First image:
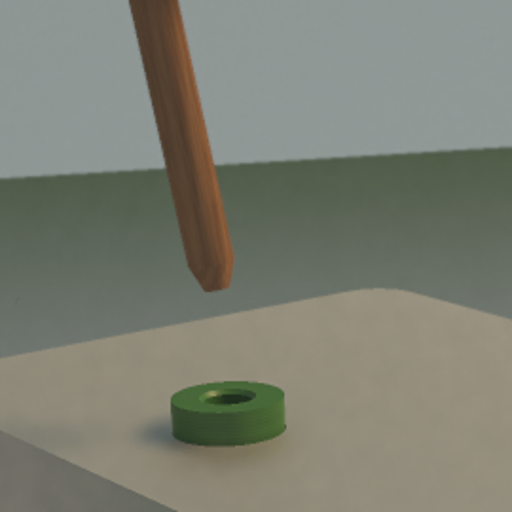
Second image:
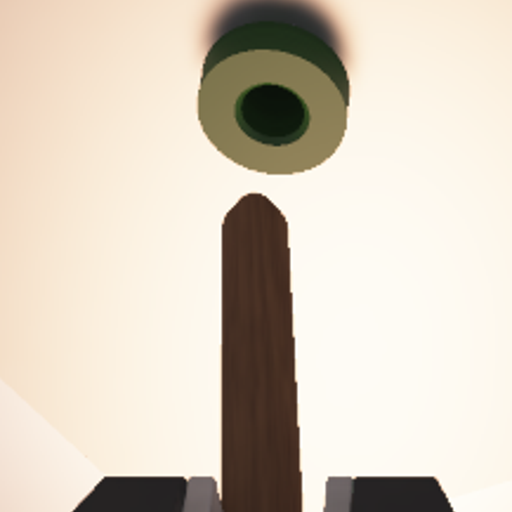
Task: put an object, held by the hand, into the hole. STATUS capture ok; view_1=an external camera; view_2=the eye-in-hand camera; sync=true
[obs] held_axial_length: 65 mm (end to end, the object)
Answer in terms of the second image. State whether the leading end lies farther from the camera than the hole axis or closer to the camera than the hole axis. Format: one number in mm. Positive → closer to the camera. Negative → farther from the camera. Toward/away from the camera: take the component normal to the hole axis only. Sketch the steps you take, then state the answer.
The second image: leading end at [254, 207], hole at [272, 115]
The first image: leading end at [217, 289], hole at [227, 396]
Let g be the gap along the axis, d the offset away from the second image's camera, and s the offset to the right in the second image
s ≈ -0.3 mm
In the second image it looks 7.7 mm out along the axis: 0.61 g + 0.79 d = 7.7
In the first image it looks 12.7 mm out along the axis: 0.96 g - 0.03 d + 0.28 s = 12.7
Solving: g = 13.3 mm, d = -0.5 mm
Final answer: 0.5
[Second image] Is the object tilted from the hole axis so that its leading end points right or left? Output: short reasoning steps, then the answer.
Leading end at [254, 207]
30 mm back along its center line: [260, 437]
If it were straight, that would be at [215, 483]
The difference has a component of 37.6 px right
At about 14.33 px/mm, that's 37.6 / 14.33 = 2.6 mm
Its back end leans asin(2.6 / 30) = 5° that way, so its leading end points left
Final answer: Left
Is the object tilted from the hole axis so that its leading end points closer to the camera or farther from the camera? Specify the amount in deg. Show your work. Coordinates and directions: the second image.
Leading end at [254, 207]
30 mm back along its center line: [260, 437]
If it were straight, that would be at [215, 483]
The difference has a component of 45.9 px closer to the camera
At about 8.99 px/mm, that's 45.9 / 8.99 = 5.1 mm
Its back end leans asin(5.1 / 30) = 10° that way, so its leading end points farther from the camera
Final answer: Farther, 10 degrees
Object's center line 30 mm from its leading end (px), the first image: [160, 34]
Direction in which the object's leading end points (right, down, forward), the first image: [0.17, 0.96, 0.22]
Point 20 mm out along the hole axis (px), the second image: [250, 266]
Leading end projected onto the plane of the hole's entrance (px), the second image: [269, 109]
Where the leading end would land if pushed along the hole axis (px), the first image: [223, 397]
